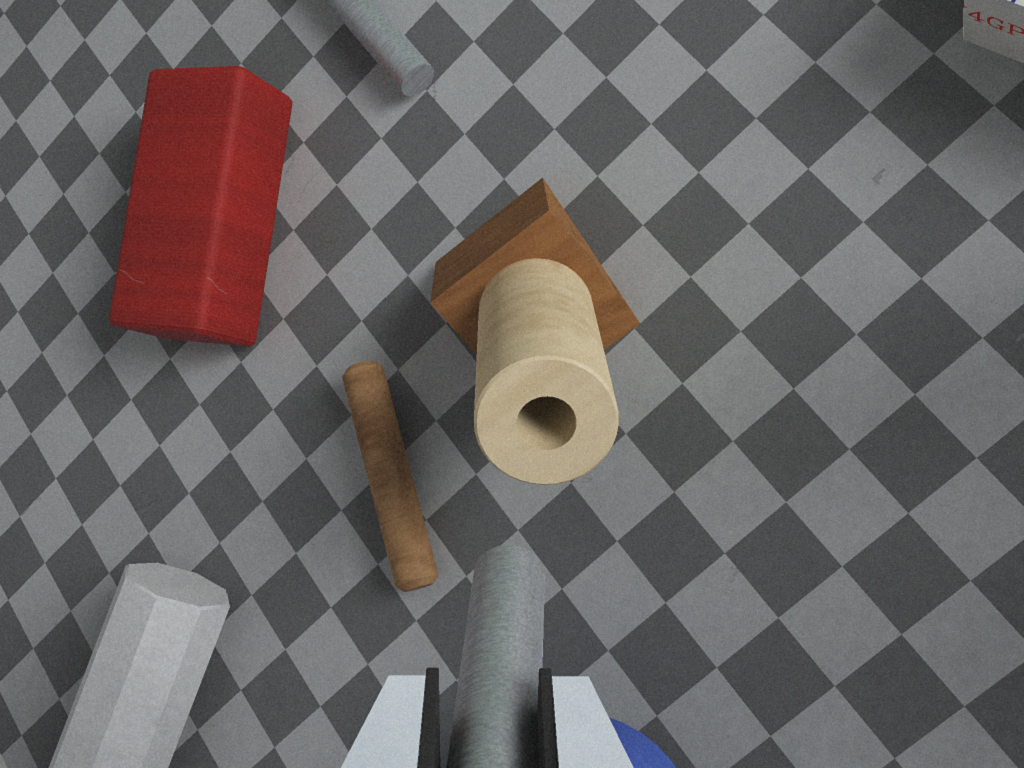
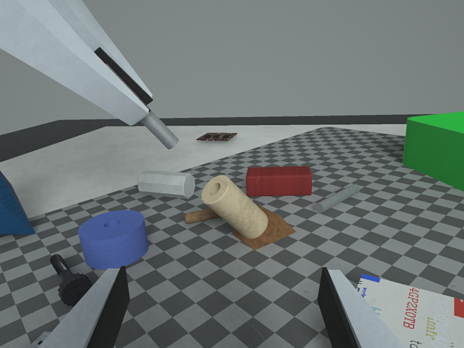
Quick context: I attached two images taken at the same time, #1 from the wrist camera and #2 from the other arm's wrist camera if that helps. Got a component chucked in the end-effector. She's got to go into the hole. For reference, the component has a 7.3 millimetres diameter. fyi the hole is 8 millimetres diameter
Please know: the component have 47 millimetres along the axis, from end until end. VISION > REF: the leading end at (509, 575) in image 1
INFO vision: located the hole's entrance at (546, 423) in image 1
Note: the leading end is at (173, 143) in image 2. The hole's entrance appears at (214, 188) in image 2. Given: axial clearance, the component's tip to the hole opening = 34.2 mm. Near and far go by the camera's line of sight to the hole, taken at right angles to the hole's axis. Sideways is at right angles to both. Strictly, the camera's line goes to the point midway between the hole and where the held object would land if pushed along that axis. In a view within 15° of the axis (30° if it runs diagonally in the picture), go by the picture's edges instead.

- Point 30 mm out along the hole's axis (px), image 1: (558, 552)
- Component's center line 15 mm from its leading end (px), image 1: (501, 671)
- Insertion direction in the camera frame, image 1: [-0.01, -0.42, 0.91]
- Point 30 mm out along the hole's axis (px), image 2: (177, 155)
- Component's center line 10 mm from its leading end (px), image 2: (159, 129)
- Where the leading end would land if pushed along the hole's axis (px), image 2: (214, 182)
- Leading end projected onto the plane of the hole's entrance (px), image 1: (506, 423)
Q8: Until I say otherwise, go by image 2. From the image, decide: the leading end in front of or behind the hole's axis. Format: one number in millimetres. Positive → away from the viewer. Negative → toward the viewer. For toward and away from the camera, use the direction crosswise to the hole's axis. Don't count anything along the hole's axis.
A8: 5
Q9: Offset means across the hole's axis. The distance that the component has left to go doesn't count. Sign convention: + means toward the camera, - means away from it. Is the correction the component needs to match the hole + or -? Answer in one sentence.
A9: The correction is +.
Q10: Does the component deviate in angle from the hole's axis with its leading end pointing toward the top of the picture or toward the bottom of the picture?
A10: Down
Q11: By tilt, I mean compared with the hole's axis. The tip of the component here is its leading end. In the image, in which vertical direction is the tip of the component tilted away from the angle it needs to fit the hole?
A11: Down
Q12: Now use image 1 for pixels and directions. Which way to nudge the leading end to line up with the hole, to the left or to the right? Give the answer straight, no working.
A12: Right
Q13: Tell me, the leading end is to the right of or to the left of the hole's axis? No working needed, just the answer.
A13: Left
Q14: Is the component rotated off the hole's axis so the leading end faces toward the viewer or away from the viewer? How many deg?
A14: 2° away
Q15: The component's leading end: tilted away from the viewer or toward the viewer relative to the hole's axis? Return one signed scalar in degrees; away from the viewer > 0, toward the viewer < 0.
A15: 2
